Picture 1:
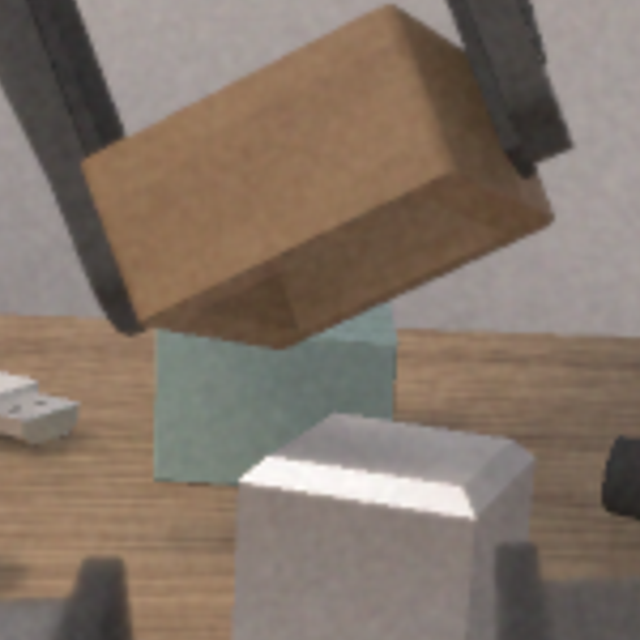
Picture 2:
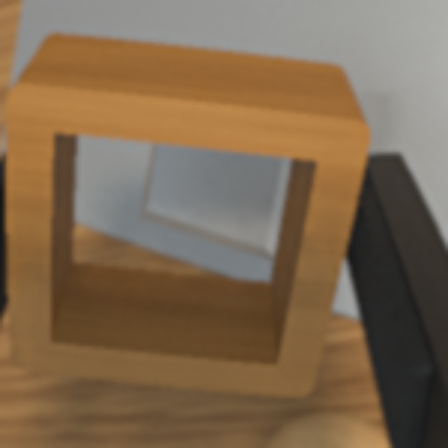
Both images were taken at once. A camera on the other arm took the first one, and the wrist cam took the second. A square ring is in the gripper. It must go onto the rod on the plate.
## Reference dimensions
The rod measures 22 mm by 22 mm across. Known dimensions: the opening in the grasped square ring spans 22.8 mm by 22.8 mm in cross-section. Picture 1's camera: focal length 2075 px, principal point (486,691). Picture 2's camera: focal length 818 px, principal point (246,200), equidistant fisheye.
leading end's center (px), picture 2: (180,184)
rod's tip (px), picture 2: (215,161)
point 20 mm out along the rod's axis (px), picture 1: (408,230)
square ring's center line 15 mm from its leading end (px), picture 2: (173,258)
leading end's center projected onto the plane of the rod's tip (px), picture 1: (349,440)
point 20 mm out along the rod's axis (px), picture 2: (124,176)

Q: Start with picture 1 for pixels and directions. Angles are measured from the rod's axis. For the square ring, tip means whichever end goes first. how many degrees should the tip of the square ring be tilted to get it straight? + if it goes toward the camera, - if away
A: -25.4°

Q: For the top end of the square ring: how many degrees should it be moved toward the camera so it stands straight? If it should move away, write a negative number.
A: +25.4°
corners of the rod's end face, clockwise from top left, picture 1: (268,457), (333,412), (512,439), (461,487)

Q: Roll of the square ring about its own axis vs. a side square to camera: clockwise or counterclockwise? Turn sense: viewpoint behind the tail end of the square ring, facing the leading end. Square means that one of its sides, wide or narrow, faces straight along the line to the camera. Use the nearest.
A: clockwise
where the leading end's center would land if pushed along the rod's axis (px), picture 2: (246,171)
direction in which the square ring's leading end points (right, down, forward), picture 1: [0.35, 0.93, -0.03]
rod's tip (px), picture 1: (394,447)
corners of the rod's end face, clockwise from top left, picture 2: (168,77), (293,106), (265,248), (146,210)
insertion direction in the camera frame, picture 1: [-0.08, 0.92, 0.37]
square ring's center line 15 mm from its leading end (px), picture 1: (300,118)

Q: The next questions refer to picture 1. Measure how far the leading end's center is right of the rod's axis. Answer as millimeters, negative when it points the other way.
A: -4.2

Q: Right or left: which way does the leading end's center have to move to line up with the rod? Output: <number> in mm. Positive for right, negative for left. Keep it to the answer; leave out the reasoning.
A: 4.2

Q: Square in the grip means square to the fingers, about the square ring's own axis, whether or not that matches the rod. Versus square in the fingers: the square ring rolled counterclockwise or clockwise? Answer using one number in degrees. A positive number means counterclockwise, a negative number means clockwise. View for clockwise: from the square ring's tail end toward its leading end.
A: -9.2

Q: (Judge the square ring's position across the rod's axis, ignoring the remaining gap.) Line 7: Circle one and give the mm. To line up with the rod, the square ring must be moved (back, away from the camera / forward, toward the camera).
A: Forward, toward the camera, 1.5 mm
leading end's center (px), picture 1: (359,272)

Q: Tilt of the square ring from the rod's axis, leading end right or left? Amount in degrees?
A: right, 24.2°
